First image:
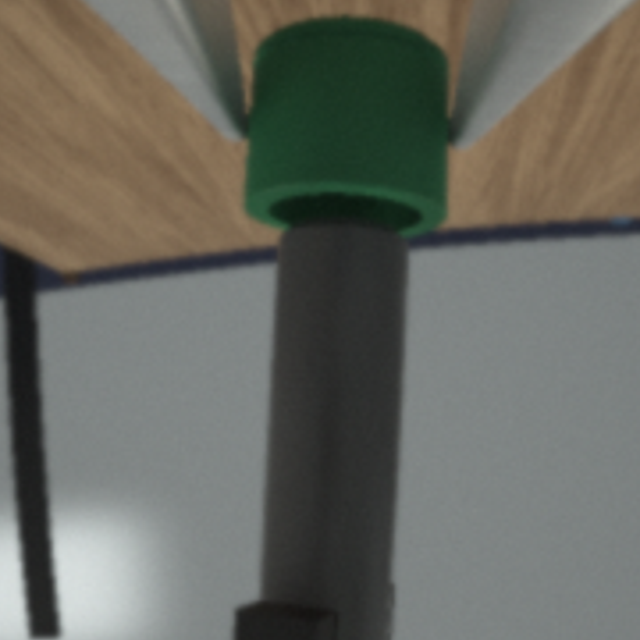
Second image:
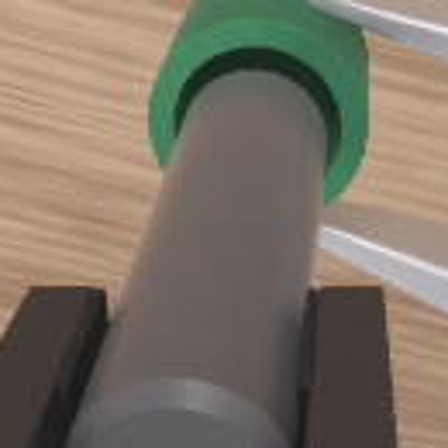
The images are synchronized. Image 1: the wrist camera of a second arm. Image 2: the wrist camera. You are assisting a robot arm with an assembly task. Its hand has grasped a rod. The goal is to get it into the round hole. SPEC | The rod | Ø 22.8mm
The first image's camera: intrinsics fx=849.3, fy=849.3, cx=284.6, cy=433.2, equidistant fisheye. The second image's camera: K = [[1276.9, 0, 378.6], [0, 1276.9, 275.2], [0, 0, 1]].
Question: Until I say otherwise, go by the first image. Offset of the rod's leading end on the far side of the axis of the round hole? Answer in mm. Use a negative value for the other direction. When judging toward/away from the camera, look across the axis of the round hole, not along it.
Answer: 0

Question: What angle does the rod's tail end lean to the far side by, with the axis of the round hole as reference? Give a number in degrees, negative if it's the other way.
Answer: 0
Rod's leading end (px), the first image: (344,231)
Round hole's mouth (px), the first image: (345,215)
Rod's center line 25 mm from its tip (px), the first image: (337,374)
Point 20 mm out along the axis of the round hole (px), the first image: (339,328)
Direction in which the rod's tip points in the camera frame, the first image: [0.06, -1.00, 0.01]
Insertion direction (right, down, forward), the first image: [0.06, -1.00, 0.01]
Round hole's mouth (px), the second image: (257,127)
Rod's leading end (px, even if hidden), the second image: (256,134)
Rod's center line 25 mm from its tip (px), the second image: (241,200)
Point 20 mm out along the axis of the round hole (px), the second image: (246,178)
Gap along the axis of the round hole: 3 mm
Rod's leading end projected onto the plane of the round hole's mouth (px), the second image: (257,127)
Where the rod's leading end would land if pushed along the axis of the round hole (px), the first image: (345,215)

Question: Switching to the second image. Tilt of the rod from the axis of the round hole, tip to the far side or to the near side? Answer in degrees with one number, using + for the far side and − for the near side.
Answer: 0
